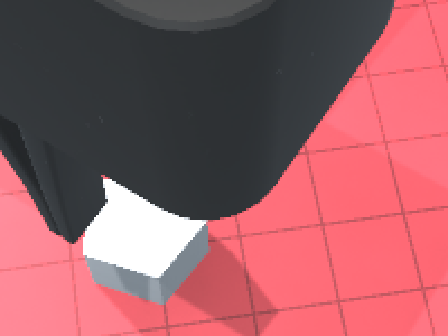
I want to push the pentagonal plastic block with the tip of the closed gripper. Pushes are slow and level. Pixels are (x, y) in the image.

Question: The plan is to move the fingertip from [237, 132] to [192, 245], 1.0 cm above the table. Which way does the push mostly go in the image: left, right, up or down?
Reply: down

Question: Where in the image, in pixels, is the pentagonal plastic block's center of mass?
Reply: [143, 235]

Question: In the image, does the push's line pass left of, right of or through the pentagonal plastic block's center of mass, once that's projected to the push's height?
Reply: Right of it

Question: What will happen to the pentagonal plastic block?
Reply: It slides, and turns clockwise by about 30° (seen from above).
